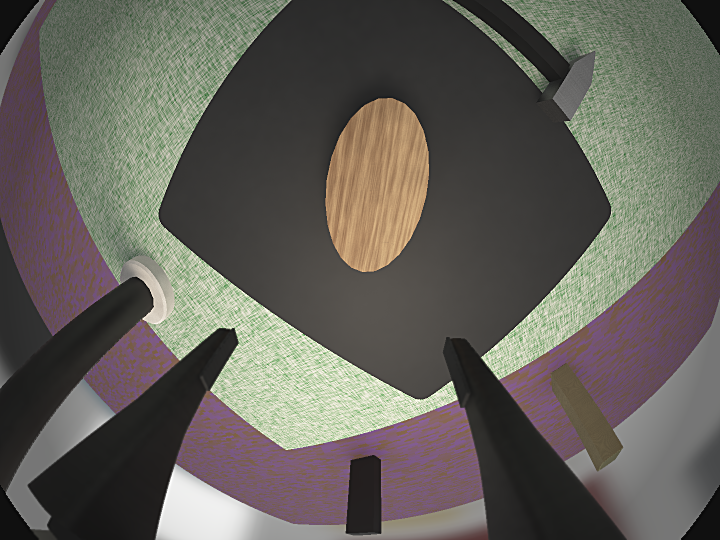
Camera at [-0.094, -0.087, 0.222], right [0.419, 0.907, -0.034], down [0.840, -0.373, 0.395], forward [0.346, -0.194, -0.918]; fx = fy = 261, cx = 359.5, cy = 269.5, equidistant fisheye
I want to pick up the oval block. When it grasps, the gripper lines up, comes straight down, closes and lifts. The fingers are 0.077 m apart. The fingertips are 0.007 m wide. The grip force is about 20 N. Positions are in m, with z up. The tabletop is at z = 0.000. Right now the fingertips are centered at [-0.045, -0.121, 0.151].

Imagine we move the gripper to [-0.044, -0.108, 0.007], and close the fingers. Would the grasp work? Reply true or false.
true
